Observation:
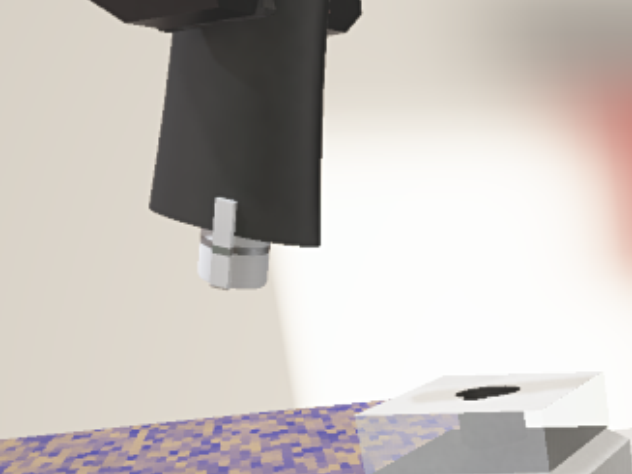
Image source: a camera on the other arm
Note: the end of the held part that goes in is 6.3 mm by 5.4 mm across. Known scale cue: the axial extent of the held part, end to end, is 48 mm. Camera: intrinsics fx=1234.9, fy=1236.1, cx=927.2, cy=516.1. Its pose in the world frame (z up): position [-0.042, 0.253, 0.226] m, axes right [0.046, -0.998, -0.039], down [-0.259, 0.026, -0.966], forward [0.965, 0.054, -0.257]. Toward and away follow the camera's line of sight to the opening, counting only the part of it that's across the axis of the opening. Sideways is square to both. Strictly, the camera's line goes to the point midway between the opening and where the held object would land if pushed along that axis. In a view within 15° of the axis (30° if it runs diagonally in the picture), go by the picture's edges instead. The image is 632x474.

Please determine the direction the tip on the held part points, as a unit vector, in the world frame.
[0.11, 0.32, -0.94]
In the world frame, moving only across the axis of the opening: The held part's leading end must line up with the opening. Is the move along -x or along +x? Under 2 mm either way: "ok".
+x
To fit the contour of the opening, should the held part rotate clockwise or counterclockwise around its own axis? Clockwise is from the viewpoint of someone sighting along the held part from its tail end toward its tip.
clockwise
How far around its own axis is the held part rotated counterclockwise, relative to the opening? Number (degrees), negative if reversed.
12
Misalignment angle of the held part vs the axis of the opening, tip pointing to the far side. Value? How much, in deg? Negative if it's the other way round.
13
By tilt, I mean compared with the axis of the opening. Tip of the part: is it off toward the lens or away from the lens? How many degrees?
Away from the lens, 13°
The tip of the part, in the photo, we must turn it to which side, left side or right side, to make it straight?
right
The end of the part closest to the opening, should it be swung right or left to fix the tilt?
It should be swung right.
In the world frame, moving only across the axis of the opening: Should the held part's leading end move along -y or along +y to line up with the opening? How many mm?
18.3 mm -y
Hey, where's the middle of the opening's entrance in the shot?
(488, 391)
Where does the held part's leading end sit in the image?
(232, 279)
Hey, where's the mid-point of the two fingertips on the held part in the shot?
(244, 28)
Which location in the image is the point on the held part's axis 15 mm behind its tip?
(245, 110)
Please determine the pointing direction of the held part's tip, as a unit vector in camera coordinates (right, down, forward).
[-0.28, 0.89, 0.37]
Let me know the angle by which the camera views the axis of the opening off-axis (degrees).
80
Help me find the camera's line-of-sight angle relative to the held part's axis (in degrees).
72
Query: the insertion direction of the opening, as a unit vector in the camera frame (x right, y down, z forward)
[0.04, 0.95, 0.30]
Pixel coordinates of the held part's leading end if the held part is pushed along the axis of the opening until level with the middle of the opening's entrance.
(260, 414)
